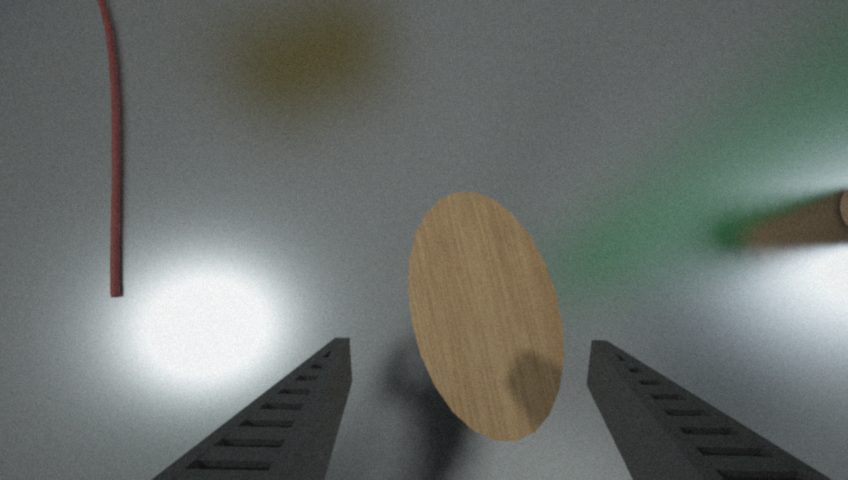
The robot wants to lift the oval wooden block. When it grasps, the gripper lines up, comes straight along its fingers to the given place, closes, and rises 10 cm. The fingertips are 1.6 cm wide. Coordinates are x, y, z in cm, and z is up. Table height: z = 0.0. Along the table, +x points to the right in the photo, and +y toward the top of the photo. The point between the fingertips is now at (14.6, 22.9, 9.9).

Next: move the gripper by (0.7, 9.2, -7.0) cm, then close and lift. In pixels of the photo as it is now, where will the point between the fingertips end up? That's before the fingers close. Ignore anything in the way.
(468, 173)

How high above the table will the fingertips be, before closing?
2.8 cm

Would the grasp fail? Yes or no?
Yes
